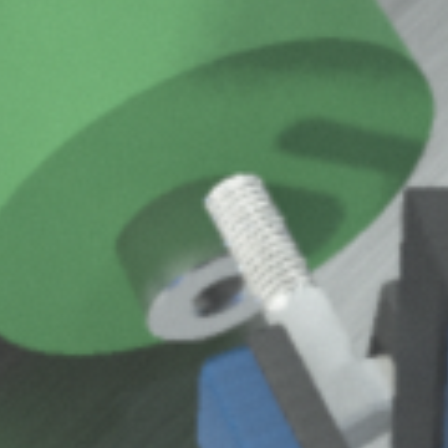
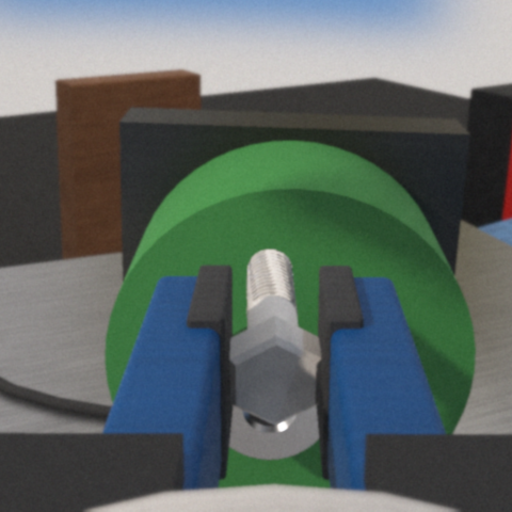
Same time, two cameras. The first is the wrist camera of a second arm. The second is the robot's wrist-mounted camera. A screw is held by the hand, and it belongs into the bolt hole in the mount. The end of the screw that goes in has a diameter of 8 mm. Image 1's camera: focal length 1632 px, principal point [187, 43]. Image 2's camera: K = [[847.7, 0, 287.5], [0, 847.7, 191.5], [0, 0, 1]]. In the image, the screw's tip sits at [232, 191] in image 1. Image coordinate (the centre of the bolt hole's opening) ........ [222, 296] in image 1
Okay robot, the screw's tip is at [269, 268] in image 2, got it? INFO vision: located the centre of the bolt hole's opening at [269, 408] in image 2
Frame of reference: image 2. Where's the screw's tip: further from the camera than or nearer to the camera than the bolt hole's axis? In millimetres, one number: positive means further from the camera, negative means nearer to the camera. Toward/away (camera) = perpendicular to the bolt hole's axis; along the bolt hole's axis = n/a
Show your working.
Image 2: tip at [269, 268], bolt hole at [269, 408]
Image 1: tip at [232, 191], bolt hole at [222, 296]
Let g be the gap along the axis, d the offset away from image 2's camera, and s the offset to the right in image 2
s ≈ -0.6 mm
In image 2 it looks -23.8 mm out along the axis: 0.53 g + 0.85 d = -23.8
In image 1 it looks -11.4 mm out along the axis: 0.9 g + 0.41 d + 0.12 s = -11.4
Solving: g = 0.2 mm, d = -28.1 mm
So: -28.1
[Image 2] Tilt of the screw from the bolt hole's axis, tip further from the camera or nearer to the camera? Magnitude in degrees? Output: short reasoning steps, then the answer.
Tip at [269, 268]
30 mm back along its center line: [274, 361]
If it were straight, that would be at [267, 350]
The difference has a component of 11.4 px further from the camera
At about 6.3 px/mm, that's 11.4 / 6.3 = 1.8 mm
Its tail end leans asin(1.8 / 30) = 3° that way, so its tip points nearer to the camera
So: Nearer, 3°
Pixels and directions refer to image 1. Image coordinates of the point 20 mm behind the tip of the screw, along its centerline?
[302, 320]
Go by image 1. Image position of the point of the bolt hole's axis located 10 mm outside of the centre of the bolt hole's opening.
[251, 354]
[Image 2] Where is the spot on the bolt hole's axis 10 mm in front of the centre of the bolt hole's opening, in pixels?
[269, 439]
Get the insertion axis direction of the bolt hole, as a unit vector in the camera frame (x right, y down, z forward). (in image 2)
[-0.01, -0.30, 0.95]
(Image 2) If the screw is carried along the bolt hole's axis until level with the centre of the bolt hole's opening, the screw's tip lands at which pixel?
[269, 267]
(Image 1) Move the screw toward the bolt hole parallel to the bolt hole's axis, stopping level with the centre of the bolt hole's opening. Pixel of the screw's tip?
[231, 189]
